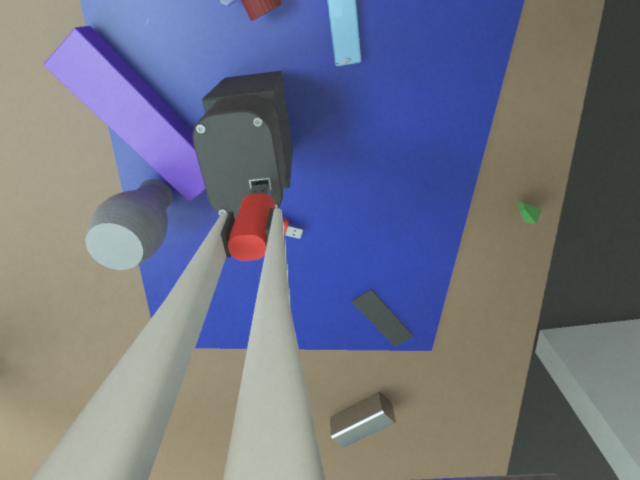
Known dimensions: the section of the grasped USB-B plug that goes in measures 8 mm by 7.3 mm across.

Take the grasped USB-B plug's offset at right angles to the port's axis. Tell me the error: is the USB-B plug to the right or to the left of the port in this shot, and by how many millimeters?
To the right, 1.1 millimeters

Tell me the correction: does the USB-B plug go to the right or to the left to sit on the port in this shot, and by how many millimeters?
To the left, 1.1 millimeters

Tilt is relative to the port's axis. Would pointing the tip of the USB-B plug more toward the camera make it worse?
Yes

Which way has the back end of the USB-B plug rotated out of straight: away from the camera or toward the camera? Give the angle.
Away from the camera, 2°

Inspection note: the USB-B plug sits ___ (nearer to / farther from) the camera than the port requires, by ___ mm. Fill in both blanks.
Nearer to, 1.4 mm

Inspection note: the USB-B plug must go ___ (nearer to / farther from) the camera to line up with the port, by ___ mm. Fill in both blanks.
Farther from, 1.4 mm
